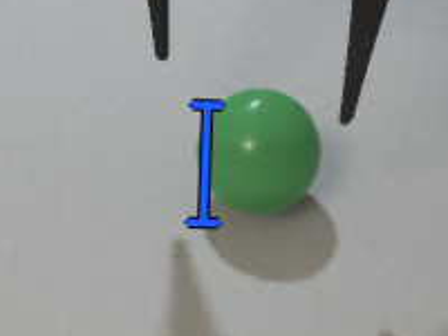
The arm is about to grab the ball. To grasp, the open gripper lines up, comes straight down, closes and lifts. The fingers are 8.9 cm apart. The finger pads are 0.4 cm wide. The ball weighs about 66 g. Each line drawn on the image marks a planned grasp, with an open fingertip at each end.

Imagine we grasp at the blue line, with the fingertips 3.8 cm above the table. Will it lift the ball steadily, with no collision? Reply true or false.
false
